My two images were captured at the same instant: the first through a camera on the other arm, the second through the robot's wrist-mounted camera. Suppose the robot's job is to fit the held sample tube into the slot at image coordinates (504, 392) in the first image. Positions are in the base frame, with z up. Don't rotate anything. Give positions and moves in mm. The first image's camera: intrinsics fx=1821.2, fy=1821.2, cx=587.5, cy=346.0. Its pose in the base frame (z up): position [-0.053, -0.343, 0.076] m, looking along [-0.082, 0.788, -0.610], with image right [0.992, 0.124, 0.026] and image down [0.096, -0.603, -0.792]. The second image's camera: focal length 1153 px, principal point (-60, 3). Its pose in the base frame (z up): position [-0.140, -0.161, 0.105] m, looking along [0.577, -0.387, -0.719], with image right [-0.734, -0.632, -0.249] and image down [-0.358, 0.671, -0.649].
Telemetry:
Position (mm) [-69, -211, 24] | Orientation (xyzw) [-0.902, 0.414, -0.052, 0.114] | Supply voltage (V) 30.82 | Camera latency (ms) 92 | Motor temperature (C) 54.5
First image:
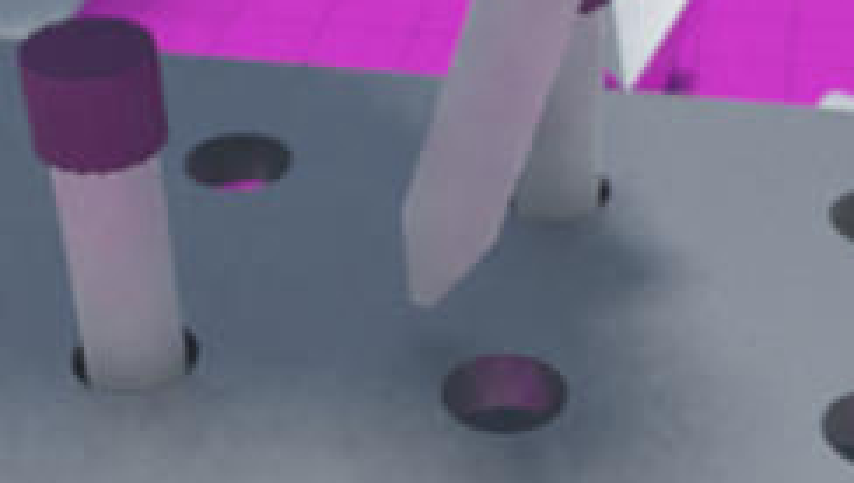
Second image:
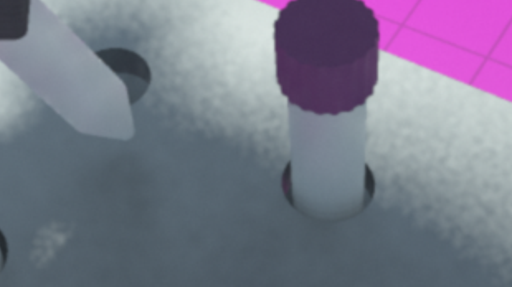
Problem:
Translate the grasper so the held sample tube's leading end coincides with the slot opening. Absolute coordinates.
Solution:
[-61, -219, 21]

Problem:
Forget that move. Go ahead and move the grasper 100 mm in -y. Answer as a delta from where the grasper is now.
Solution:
[0, -100, 0]
